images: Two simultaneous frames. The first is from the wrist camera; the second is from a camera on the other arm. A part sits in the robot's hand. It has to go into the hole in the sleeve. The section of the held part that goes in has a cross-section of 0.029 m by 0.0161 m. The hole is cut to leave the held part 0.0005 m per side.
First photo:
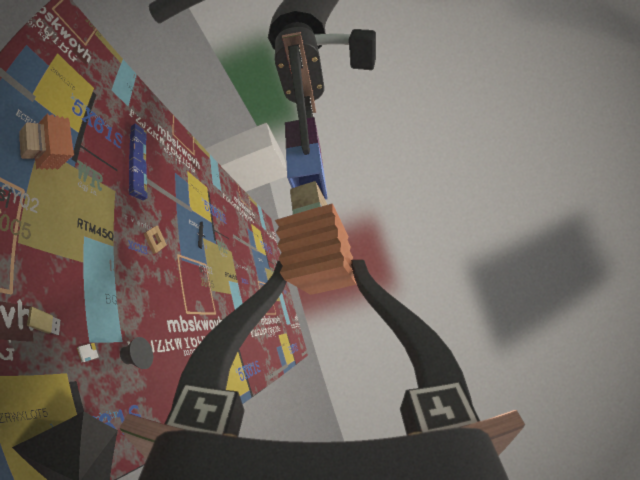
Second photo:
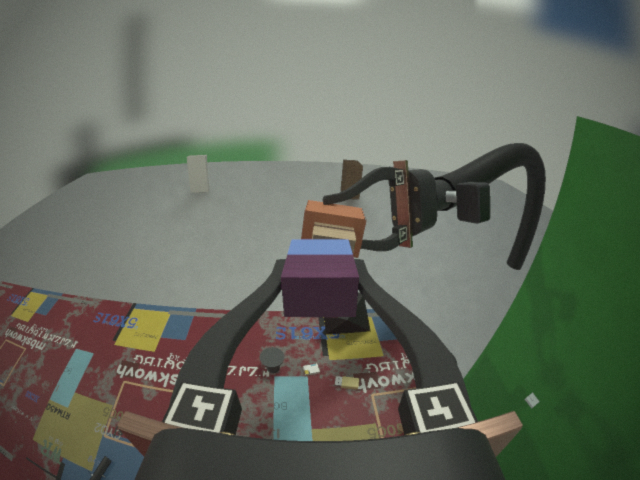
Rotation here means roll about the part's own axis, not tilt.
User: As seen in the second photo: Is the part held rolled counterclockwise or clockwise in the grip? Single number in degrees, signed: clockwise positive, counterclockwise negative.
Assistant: 15.3
